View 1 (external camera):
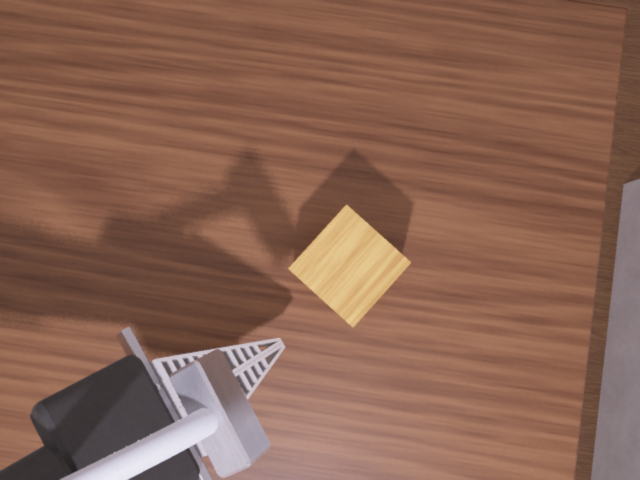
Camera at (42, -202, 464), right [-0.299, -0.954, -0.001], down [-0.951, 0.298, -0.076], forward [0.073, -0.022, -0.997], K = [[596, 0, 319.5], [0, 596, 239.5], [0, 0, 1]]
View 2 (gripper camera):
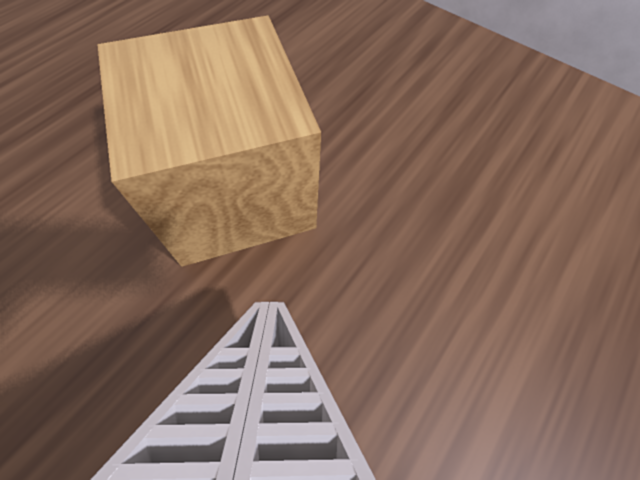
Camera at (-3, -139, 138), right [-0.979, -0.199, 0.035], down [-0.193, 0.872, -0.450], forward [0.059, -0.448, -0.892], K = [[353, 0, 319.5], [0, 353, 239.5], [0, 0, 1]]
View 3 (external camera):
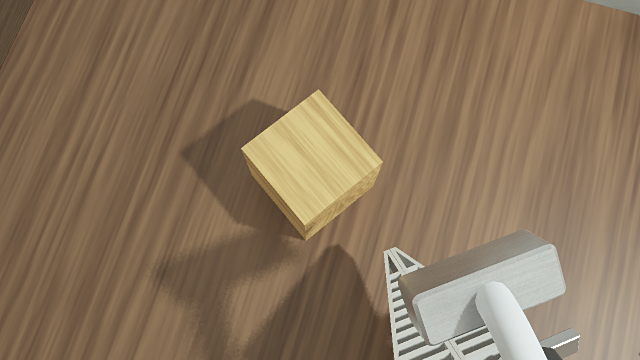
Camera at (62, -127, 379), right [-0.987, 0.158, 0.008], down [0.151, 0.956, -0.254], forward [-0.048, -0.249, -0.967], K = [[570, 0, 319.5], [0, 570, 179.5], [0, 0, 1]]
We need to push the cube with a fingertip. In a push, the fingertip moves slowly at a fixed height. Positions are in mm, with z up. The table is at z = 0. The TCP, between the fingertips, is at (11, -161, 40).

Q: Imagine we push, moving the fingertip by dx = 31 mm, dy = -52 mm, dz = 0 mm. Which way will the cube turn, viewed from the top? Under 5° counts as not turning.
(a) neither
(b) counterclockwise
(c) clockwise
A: a

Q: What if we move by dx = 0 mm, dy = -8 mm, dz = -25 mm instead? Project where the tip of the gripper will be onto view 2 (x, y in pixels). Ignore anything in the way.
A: (282, 318)

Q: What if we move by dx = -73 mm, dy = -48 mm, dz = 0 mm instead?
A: (524, 224)

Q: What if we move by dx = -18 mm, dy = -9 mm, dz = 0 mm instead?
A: (338, 305)

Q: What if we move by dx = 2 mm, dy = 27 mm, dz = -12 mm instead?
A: (242, 427)

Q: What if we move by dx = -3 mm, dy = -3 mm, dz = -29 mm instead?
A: (287, 336)

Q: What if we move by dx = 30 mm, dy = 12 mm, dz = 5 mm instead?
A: (142, 341)

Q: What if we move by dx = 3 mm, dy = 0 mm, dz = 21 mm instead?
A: (250, 297)
